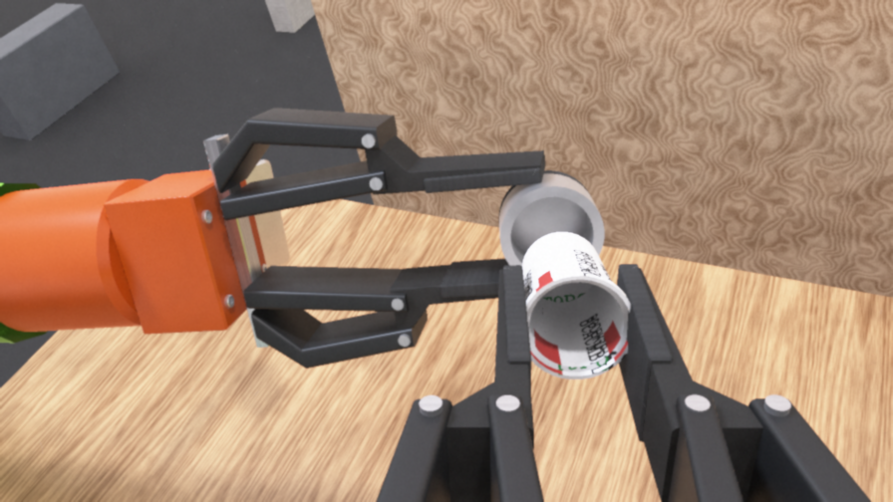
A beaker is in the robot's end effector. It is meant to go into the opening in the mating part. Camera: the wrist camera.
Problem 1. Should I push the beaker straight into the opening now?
Yes. It's lined up and straight, so guide it straight in.

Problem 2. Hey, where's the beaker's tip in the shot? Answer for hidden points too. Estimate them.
(560, 268)

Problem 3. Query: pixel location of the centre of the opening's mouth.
(552, 236)

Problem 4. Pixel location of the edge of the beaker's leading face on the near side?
(551, 233)

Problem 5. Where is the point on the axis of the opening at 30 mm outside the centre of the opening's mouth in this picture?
(560, 269)

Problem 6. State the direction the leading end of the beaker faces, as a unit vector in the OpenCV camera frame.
[0.05, -0.35, 0.94]

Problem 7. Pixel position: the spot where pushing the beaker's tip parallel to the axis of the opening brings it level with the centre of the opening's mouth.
(552, 236)
